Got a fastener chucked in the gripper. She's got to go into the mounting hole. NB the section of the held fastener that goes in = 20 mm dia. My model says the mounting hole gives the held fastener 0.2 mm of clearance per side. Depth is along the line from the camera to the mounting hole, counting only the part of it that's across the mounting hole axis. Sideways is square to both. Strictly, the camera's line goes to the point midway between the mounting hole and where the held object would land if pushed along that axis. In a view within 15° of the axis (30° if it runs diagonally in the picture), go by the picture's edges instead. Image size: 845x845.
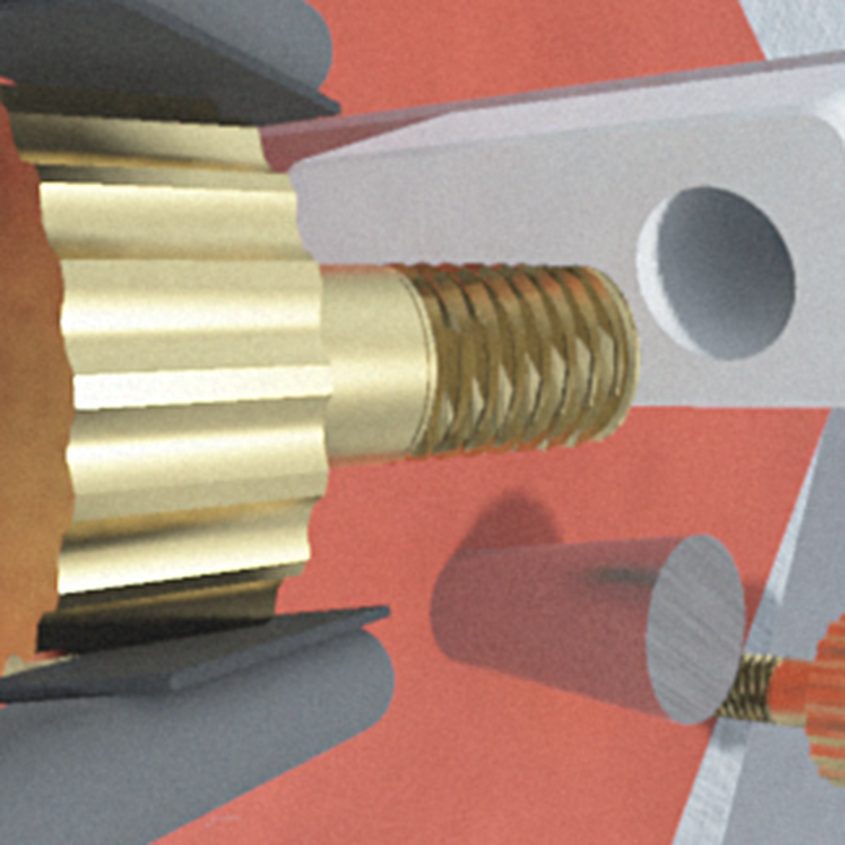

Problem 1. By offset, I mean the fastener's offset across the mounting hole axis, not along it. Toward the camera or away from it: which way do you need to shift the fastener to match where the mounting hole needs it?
Toward
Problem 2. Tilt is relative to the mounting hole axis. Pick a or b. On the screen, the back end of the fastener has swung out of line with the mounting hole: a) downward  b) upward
b
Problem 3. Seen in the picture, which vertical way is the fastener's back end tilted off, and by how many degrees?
Up, 21°
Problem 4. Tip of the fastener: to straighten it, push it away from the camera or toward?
Away
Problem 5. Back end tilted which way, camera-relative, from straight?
Away from the camera.
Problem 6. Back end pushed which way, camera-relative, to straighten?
Toward the camera.
